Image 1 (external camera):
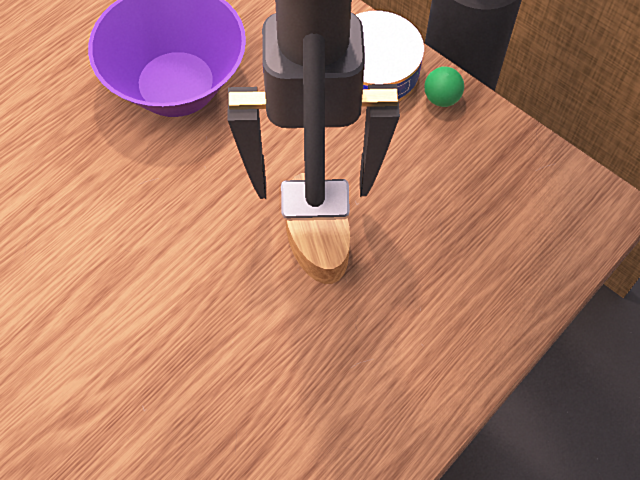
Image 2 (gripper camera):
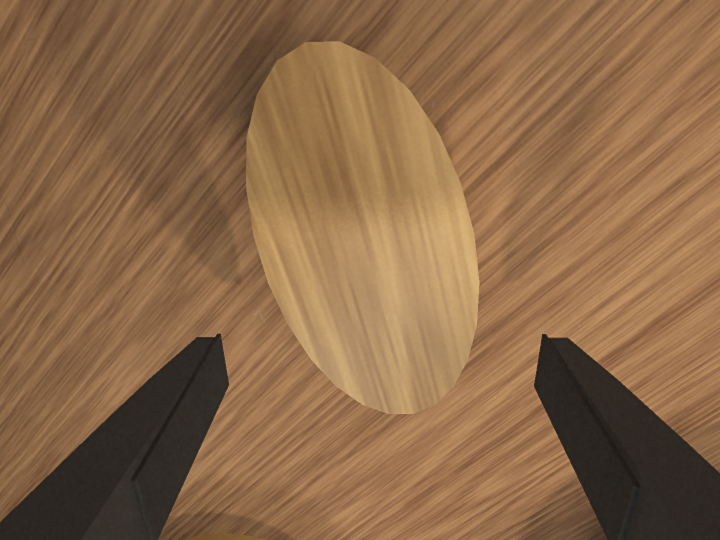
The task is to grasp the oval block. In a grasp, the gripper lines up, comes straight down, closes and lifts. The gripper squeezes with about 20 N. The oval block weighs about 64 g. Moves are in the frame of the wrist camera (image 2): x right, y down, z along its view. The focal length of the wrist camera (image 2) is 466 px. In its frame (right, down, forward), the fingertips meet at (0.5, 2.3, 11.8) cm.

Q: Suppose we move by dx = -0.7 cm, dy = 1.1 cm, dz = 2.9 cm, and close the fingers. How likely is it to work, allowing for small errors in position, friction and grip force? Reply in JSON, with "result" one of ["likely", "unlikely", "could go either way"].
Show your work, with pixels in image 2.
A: Open fingertips: (230, 377) and (481, 379)
Their height above the table: 1.0 cm
Way in: clear.
The fingers overlap it by 1.9 cm from their tips.
They only catch its edge, so the first finger pushes it aside.
Answer: {"result": "unlikely"}

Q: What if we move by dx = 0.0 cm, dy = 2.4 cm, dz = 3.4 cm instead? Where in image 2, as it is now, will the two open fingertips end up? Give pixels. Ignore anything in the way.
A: (255, 411) and (497, 413)

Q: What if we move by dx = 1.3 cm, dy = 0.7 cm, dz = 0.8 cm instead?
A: (282, 380) and (575, 381)

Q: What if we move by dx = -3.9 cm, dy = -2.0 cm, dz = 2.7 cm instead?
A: (127, 279) and (378, 278)

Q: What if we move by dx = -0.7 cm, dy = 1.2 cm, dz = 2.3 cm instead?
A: (225, 385) and (486, 386)

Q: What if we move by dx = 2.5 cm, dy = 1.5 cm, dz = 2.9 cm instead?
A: (330, 390) and (582, 392)

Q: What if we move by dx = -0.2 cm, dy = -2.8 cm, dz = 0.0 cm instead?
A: (217, 252) and (529, 250)
